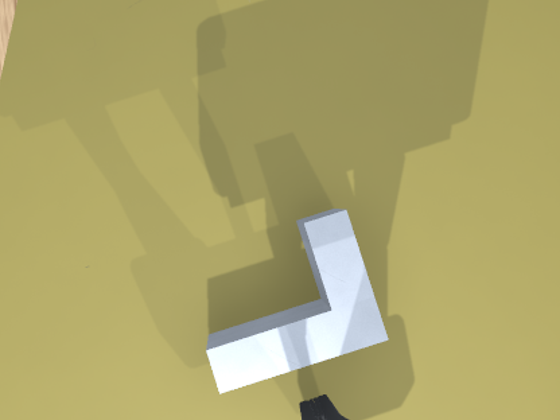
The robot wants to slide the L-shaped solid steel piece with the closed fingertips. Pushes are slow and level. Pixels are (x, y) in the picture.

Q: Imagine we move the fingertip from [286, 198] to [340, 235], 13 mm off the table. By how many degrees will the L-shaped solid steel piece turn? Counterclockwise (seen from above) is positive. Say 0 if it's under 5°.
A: -24
